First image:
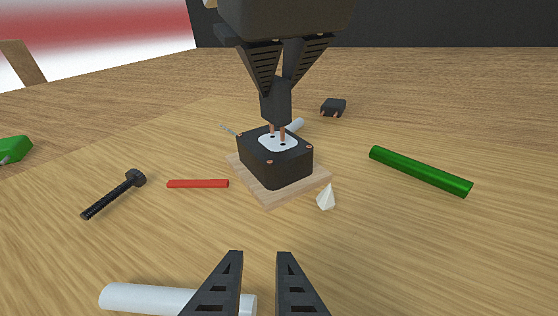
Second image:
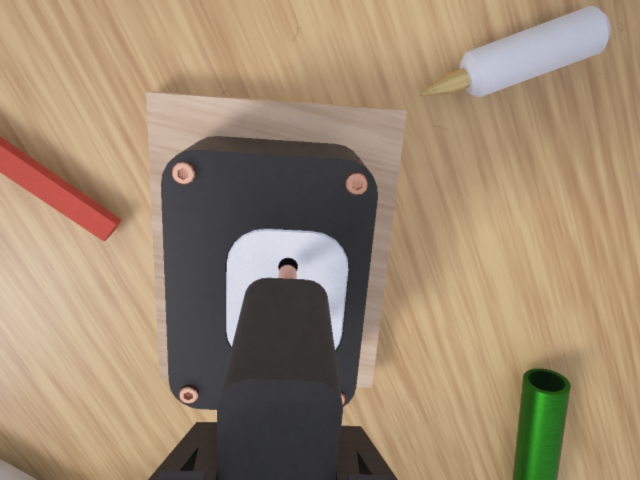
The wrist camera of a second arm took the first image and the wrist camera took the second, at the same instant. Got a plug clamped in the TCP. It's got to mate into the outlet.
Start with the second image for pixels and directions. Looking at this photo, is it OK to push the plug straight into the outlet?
Yes. It's lined up and straight, so slide it straight in.
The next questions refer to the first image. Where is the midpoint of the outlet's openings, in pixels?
(277, 140)
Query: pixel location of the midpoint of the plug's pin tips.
(277, 136)
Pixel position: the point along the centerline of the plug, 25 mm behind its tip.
(275, 111)
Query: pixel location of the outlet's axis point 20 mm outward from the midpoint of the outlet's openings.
(276, 120)
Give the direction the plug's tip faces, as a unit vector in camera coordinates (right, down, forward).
[0.06, 0.83, 0.56]
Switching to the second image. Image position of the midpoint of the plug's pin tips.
(285, 308)
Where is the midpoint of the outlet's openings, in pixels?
(286, 301)
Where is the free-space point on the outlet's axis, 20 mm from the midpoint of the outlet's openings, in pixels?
(284, 342)
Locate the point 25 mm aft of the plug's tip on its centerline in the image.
(282, 366)
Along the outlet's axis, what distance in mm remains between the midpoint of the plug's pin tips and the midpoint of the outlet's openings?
4 mm
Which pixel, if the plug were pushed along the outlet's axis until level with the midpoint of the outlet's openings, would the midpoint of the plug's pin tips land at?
(286, 301)
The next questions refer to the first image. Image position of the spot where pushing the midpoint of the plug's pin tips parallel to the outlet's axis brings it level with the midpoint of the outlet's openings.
(277, 140)
